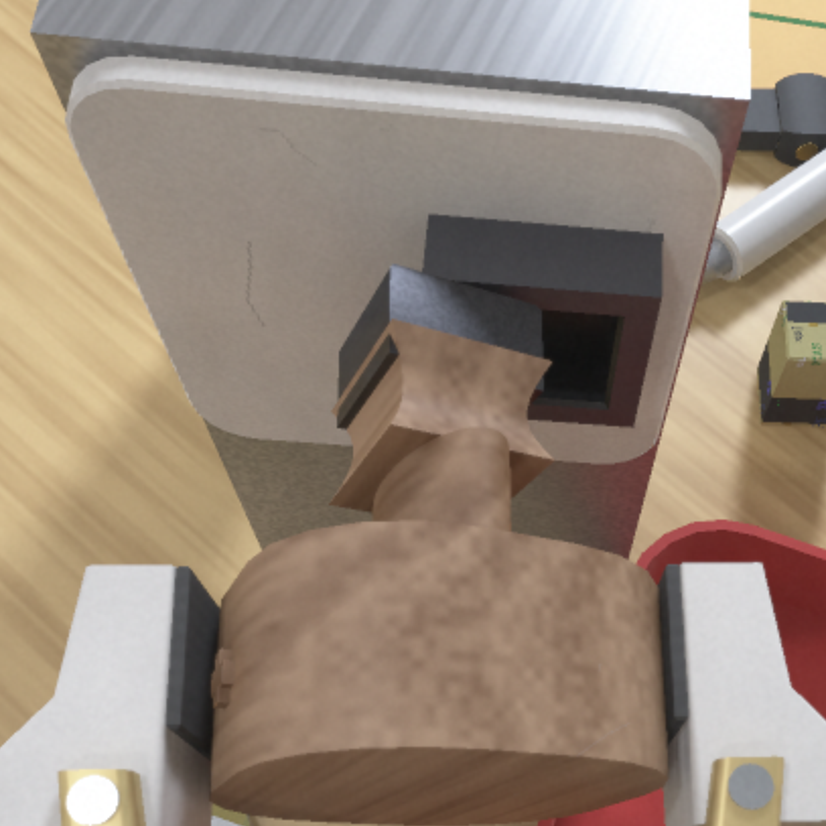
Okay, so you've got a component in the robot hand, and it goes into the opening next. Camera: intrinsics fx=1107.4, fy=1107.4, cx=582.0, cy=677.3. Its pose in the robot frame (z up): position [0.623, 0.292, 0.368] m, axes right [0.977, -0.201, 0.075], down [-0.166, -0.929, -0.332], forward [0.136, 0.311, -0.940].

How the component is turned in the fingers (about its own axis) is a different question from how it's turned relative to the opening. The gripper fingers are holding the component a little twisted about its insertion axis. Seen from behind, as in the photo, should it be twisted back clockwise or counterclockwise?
Counterclockwise

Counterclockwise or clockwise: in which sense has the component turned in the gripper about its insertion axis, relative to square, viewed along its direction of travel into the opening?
Clockwise

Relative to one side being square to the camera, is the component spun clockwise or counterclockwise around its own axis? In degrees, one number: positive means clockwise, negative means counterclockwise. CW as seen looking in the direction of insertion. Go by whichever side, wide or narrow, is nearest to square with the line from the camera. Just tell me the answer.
22

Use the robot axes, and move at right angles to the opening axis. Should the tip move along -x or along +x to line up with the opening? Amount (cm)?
1.21 cm +x

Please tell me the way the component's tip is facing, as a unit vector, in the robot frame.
[0.16, 0.98, 0.07]

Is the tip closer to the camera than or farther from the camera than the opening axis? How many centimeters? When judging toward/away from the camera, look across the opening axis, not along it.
0.98 cm closer

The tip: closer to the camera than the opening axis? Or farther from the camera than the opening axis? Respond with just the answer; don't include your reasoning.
Closer

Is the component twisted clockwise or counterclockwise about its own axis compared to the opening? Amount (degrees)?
25 degrees clockwise

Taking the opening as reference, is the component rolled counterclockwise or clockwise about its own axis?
Clockwise

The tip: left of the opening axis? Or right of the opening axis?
Left

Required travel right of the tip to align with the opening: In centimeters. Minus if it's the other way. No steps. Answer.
1.30

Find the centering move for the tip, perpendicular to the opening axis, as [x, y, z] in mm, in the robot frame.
[12.1, -3.0, -10.4]

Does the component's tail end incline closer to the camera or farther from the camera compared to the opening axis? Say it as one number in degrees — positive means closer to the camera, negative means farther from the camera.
-4
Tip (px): [437, 324]
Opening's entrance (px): [538, 360]
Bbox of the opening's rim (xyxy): [462, 306, 618, 406]
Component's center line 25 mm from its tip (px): [437, 513]
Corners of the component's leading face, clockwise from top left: [393, 263], [536, 305], [475, 376], [344, 343]
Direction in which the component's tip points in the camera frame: [-0.03, -0.96, 0.26]
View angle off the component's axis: 57 degrees
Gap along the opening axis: 0.35 cm
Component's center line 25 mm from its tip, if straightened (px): [419, 506]
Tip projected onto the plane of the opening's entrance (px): [440, 301]
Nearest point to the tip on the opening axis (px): [536, 382]
